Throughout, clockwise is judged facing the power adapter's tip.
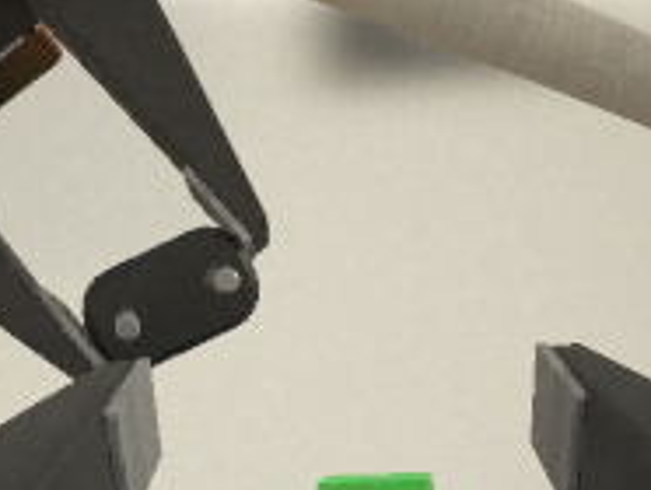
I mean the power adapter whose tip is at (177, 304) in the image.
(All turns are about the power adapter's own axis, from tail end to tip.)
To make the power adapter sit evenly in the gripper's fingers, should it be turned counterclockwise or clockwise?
counterclockwise
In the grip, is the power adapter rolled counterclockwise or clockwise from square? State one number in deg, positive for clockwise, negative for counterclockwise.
15
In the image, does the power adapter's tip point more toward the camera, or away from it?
toward
